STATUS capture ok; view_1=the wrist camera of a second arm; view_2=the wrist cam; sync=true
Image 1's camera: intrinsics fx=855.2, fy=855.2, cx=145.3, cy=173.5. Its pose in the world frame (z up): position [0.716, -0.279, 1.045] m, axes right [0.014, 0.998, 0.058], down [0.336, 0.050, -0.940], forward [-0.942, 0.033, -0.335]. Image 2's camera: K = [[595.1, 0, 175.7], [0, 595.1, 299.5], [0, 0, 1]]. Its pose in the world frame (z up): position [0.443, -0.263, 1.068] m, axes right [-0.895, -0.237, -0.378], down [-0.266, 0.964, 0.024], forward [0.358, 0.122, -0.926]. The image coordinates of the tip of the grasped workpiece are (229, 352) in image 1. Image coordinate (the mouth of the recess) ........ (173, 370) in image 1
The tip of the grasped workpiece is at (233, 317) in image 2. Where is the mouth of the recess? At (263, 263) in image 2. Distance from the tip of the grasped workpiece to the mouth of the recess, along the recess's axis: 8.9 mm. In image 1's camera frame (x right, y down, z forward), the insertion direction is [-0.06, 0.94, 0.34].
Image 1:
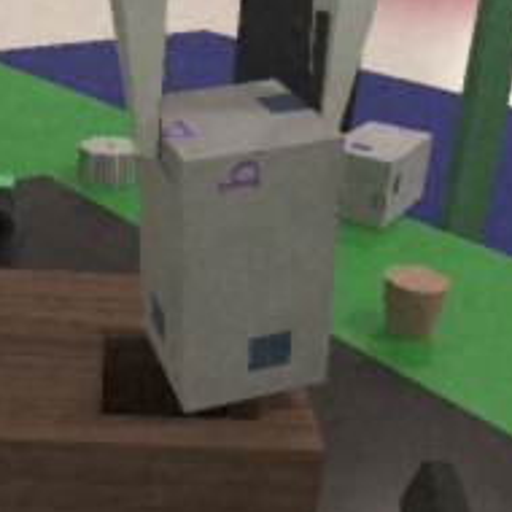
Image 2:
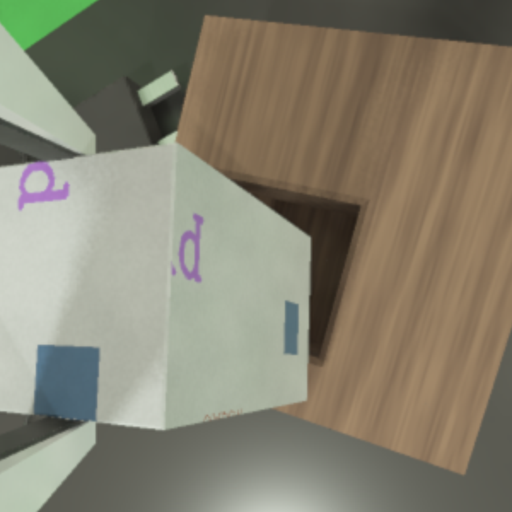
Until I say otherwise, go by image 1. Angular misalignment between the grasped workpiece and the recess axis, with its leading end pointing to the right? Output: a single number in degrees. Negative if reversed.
4
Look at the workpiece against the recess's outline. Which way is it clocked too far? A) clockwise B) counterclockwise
B
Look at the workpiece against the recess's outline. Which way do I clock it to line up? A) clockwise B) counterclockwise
A
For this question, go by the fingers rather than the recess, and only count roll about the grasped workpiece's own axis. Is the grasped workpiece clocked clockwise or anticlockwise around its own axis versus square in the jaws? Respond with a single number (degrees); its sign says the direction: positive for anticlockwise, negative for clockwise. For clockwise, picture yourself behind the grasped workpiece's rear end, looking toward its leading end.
0
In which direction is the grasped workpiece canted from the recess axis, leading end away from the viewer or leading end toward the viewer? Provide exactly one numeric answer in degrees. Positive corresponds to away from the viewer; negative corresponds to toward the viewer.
8
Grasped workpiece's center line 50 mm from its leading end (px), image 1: (232, 210)
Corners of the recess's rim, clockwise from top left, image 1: (105, 331), (236, 337), (253, 416), (100, 410)
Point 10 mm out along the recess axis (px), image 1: (176, 342)
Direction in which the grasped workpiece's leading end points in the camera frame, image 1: [0.03, 0.89, 0.45]
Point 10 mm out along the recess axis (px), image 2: (254, 262)
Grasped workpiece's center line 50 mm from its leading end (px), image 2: (143, 300)
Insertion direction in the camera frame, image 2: [0.38, -0.02, 0.93]
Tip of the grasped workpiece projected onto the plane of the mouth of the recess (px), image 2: (242, 315)
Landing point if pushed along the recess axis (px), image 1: (226, 376)
